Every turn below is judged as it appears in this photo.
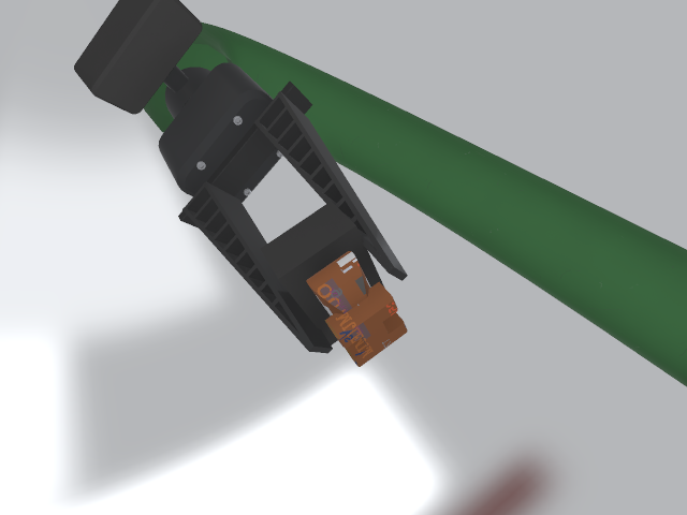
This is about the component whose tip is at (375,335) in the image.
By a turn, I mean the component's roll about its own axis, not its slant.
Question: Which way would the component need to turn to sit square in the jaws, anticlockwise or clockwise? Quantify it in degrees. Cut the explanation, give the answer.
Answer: 20° anticlockwise

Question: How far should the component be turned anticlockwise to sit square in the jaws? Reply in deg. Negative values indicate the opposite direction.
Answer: 20
